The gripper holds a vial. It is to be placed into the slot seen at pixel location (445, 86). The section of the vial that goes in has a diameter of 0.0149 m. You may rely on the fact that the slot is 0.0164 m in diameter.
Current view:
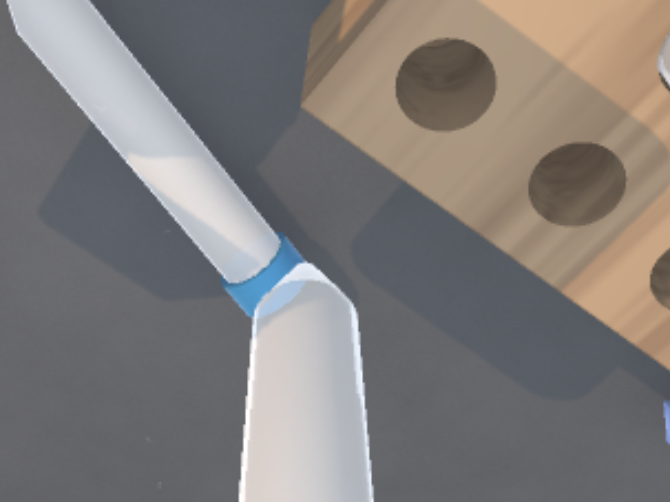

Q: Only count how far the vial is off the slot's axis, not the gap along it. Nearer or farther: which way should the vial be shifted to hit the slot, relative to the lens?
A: Nearer

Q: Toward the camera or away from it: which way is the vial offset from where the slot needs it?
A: Away

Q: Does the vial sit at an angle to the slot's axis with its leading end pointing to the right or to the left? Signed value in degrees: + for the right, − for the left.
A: -3

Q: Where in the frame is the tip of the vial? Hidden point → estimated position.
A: [305, 272]

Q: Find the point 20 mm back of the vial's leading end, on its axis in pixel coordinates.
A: [305, 352]

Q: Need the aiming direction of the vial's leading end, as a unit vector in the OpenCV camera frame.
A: [0.00, -0.47, 0.88]

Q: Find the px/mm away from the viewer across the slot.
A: 5.7

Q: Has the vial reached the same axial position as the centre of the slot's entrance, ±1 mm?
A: no

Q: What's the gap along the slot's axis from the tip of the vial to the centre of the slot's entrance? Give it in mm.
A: 22.7 mm

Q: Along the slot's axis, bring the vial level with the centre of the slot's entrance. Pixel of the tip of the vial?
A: [311, 201]

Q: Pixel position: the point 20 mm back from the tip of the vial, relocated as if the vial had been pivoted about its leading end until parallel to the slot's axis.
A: [297, 353]

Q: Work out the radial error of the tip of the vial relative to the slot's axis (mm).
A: 31.0
